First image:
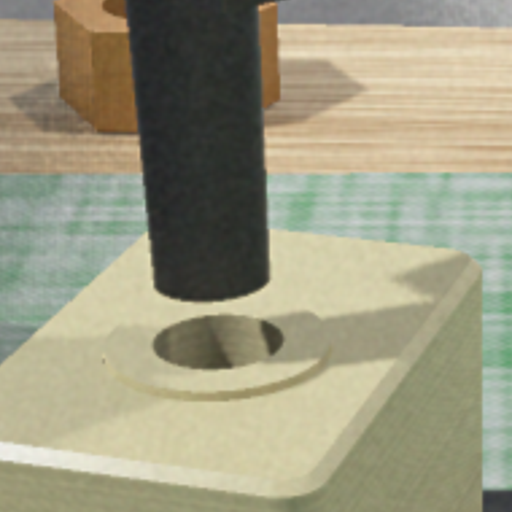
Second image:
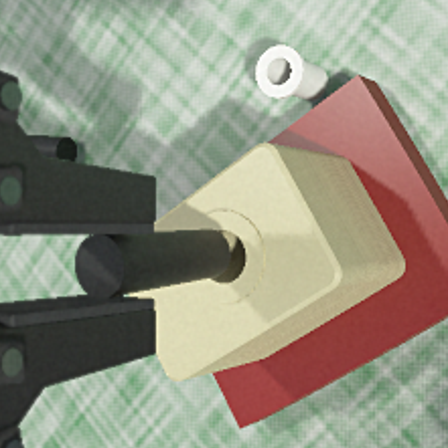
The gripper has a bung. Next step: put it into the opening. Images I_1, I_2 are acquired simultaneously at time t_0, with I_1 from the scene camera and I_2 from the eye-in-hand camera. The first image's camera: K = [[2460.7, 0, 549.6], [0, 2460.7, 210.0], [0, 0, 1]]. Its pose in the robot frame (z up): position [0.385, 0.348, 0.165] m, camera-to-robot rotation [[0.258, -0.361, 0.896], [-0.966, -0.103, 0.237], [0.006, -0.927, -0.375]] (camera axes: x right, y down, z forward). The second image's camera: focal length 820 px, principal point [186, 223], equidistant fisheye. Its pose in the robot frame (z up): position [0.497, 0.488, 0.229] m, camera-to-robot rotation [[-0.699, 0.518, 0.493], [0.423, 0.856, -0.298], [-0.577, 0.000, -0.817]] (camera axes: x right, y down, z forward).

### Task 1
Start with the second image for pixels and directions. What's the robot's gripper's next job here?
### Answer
Swing the bung's rear end 2° up in the image, pivoting on its leading end. Shift the bung 1.0 mm down in the image and 1.2 mm farther from the camera. Then guide it straight in.
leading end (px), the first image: [212, 280]
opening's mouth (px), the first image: [218, 341]
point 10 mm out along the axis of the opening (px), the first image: [213, 250]
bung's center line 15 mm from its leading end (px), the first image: [201, 137]
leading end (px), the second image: [210, 253]
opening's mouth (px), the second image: [223, 256]
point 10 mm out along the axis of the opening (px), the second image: [200, 258]
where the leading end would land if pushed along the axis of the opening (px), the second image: [226, 252]
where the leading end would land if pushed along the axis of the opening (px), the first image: [215, 348]
